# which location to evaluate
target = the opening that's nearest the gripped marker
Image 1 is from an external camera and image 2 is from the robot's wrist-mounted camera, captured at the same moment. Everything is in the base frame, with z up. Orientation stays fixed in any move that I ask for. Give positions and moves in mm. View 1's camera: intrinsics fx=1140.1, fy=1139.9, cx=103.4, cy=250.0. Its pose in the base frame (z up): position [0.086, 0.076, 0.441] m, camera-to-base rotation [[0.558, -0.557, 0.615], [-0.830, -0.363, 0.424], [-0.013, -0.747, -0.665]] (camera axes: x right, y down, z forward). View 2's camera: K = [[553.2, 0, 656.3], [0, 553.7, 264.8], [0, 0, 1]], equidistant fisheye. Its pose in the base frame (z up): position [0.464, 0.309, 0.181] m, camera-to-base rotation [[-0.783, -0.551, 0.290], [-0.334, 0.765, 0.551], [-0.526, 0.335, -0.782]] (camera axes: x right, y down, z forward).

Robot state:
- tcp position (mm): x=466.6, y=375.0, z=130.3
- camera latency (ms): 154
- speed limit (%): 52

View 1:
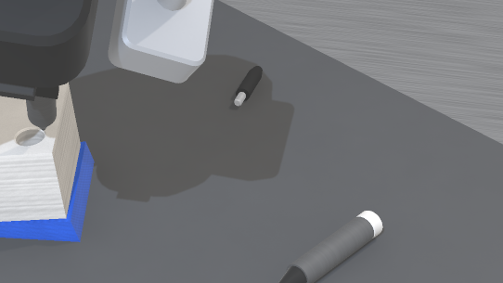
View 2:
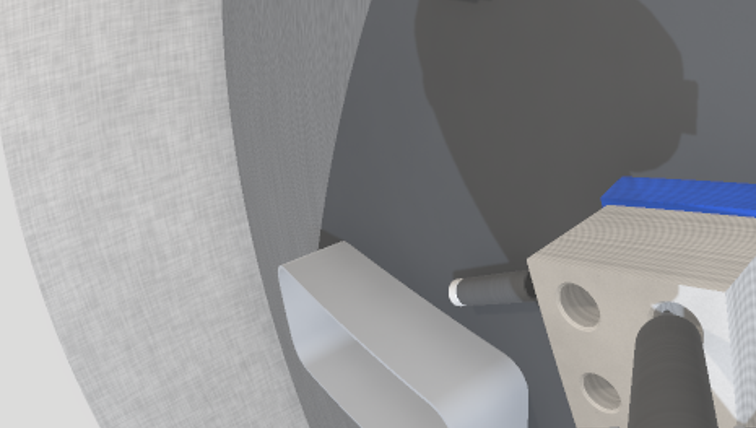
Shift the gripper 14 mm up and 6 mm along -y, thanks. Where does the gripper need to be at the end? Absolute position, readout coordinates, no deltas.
x=466.6, y=369.0, z=144.3
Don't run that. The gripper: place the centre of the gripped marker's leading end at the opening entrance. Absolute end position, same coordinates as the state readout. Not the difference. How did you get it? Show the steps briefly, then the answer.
Now at x=466.6, y=375.0, z=130.3
Move by x=-2.5, y=8.1, z=-6.4
x: 466.6 - 2.5 = 464.1
y: 375.0 + 8.1 = 383.1
z: 130.3 - 6.4 = 123.9
=> x=464.1, y=383.1, z=123.9
